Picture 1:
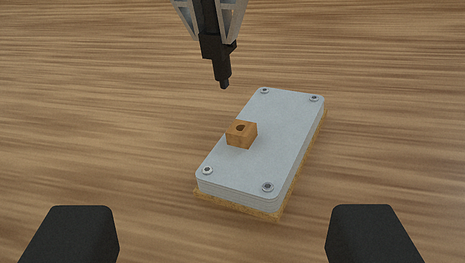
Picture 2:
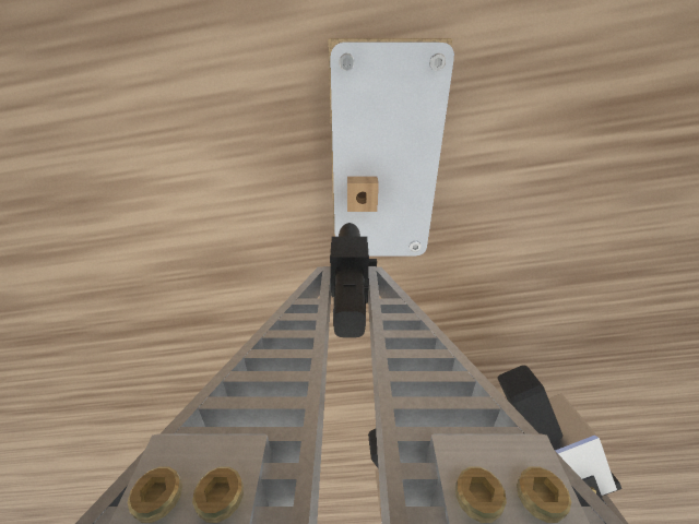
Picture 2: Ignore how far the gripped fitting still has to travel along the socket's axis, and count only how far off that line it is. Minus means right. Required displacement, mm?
-5.2 mm
